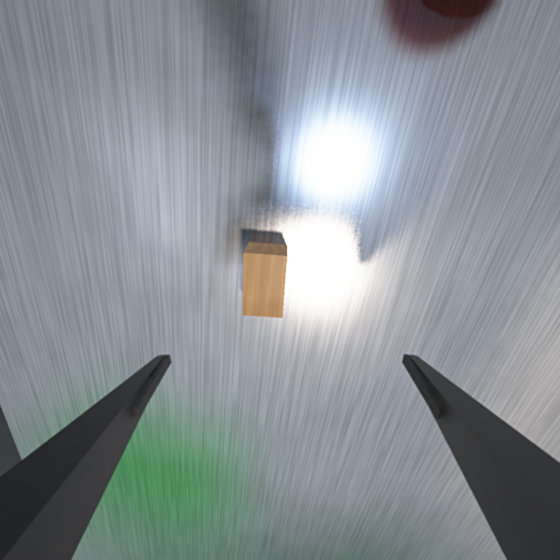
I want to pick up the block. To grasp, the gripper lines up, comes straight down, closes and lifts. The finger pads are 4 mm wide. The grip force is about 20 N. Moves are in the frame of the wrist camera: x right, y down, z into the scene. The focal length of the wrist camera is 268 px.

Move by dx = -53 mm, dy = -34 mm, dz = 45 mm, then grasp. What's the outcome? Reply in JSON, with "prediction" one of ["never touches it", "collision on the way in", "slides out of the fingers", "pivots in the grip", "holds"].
{"prediction": "collision on the way in"}

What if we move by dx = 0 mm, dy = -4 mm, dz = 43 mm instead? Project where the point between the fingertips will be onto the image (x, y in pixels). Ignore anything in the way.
(284, 329)

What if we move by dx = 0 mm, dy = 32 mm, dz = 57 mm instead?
(283, 382)

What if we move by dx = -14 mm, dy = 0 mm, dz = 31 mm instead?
(258, 340)
